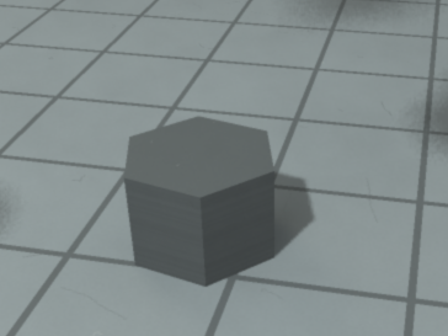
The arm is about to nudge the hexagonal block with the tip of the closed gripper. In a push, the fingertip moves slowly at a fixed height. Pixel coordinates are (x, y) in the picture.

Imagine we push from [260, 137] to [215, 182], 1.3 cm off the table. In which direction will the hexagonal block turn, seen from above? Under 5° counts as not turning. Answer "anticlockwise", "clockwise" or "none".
none
